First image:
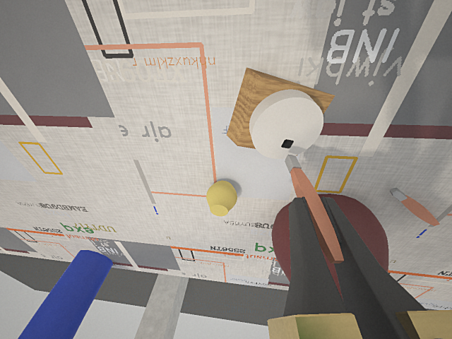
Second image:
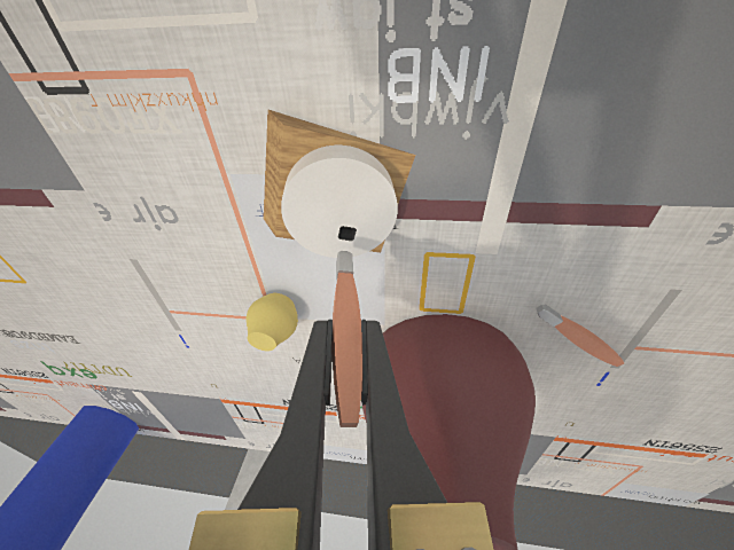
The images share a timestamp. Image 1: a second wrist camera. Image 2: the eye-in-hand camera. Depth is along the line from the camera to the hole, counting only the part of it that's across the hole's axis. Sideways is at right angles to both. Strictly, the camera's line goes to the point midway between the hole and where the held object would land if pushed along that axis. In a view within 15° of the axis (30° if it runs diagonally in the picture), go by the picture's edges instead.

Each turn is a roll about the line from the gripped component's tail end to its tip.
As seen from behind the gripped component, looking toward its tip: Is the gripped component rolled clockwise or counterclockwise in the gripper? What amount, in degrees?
Clockwise, 9°
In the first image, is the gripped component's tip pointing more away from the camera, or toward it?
Away
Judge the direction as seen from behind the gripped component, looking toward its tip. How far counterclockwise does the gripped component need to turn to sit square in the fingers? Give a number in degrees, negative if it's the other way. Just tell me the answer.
9
